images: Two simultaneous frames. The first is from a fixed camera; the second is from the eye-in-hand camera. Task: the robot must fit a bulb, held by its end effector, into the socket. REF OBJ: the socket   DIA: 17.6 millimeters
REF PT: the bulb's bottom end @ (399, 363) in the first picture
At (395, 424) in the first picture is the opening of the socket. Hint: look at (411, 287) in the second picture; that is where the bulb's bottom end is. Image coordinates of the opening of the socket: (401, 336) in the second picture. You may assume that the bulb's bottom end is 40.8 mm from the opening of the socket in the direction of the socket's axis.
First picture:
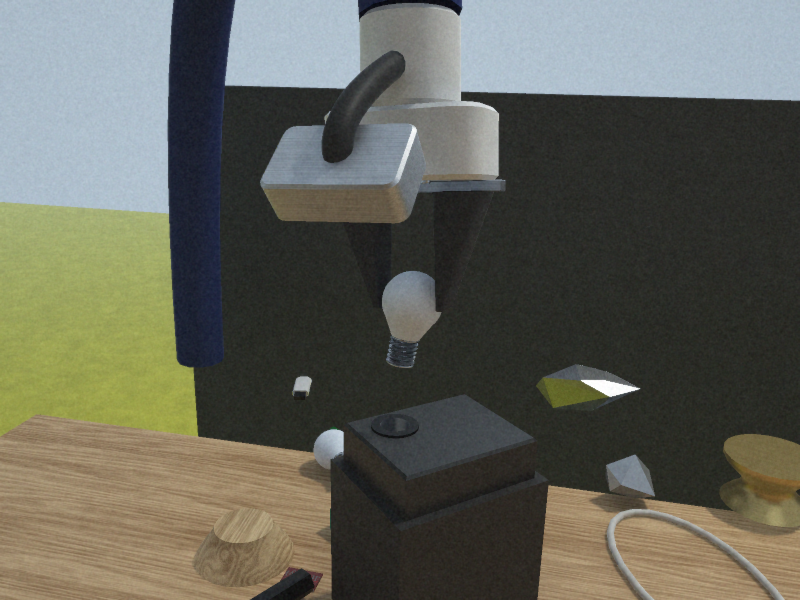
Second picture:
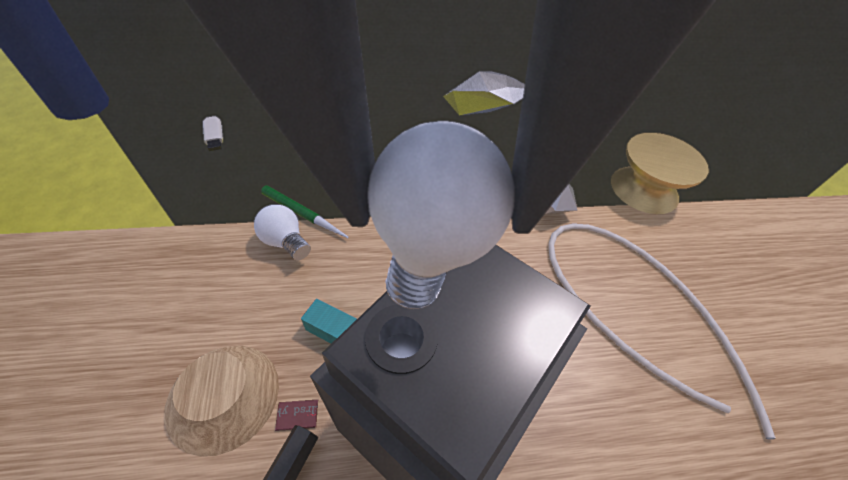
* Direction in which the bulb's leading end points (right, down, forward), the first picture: [-0.20, 0.95, 0.25]
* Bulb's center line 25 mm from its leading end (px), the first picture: (408, 323)
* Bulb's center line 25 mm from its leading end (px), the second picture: (429, 233)
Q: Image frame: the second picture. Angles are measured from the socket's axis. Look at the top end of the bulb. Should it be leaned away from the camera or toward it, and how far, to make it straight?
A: Toward the camera, 6 degrees
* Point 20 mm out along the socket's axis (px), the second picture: (402, 313)
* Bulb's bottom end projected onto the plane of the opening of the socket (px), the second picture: (408, 340)
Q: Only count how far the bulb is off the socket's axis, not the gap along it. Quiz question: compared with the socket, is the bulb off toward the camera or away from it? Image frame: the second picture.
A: Toward it
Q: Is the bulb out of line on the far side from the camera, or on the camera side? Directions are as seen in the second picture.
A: On the camera side, 1.7 mm.
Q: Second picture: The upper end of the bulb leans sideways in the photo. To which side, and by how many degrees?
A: Right, 8°
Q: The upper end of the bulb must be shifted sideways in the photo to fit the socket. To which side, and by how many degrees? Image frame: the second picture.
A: Left, 8°
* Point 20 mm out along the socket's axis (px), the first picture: (395, 394)
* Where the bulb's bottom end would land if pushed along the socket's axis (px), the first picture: (398, 426)
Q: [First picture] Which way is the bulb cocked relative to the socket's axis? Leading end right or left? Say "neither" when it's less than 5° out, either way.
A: Left
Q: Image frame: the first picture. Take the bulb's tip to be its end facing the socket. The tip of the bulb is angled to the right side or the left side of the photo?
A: It is angled to the left side.
